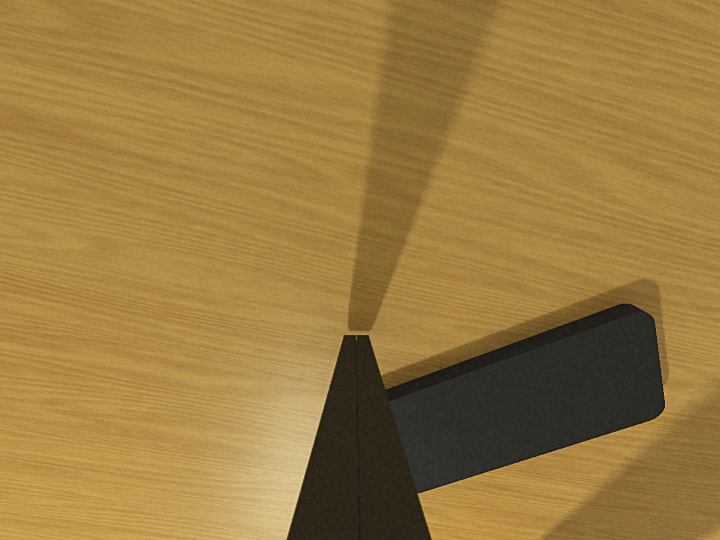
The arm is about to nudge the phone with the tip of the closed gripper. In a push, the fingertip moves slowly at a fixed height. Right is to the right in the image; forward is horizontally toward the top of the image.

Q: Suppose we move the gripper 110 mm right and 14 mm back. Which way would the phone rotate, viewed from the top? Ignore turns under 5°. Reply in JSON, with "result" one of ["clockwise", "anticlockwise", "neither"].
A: {"result": "clockwise"}
